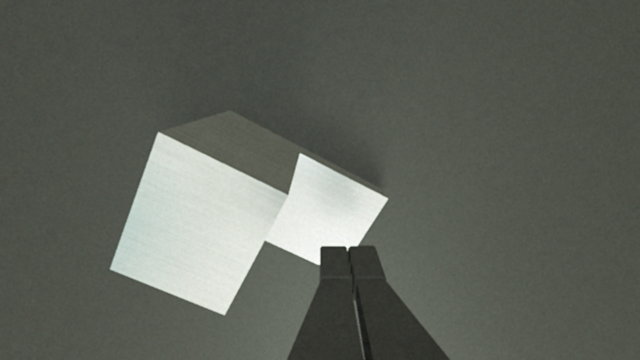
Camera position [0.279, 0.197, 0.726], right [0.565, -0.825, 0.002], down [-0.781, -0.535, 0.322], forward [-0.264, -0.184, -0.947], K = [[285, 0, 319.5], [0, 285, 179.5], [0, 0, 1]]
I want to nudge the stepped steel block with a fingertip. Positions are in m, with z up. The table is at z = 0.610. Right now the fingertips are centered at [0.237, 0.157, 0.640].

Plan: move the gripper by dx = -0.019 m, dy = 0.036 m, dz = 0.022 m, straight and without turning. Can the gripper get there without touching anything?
No
